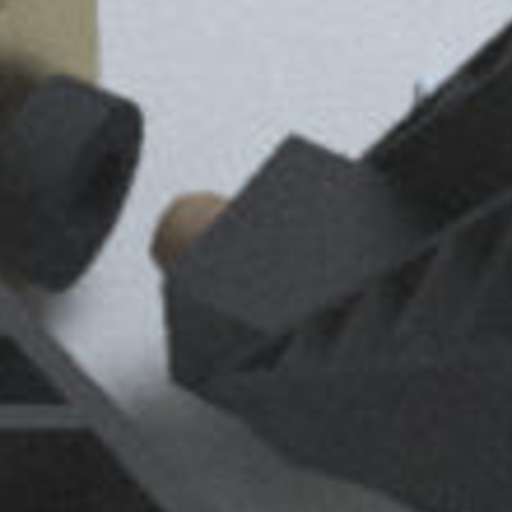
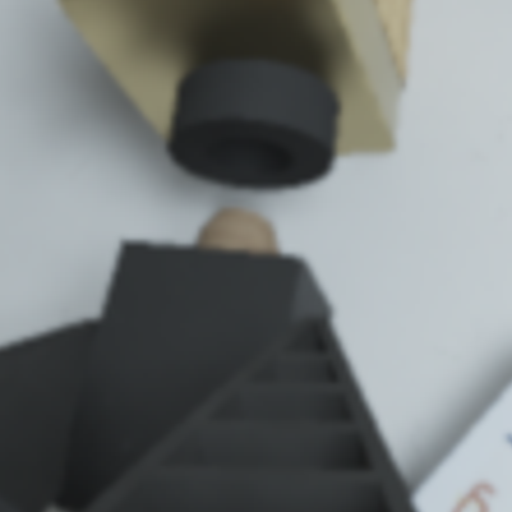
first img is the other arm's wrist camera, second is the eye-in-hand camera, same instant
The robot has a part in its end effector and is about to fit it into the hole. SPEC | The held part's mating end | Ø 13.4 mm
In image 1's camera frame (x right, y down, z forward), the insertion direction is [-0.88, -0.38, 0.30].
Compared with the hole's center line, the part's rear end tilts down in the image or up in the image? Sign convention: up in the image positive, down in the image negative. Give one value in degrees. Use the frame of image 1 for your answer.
-2

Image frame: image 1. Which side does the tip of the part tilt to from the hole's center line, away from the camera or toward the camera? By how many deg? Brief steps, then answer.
If it were straight, the part would be seen about 74° from end-on
It's seen about 66° from end-on
Its rear end leans 74 - 66 = 8° toward the camera, so its tip points away from the camera
Answer: away, 8°
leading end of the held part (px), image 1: (171, 228)
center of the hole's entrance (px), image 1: (94, 197)
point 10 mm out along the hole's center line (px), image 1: (161, 226)
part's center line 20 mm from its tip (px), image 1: (302, 291)
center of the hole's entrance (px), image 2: (250, 157)
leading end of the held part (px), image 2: (244, 222)
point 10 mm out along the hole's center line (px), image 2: (243, 215)
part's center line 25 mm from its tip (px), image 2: (206, 373)
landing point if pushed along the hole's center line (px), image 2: (252, 156)
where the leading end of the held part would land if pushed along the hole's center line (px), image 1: (95, 195)

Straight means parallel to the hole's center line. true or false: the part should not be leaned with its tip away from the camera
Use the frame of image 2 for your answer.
true

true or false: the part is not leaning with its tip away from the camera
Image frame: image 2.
false
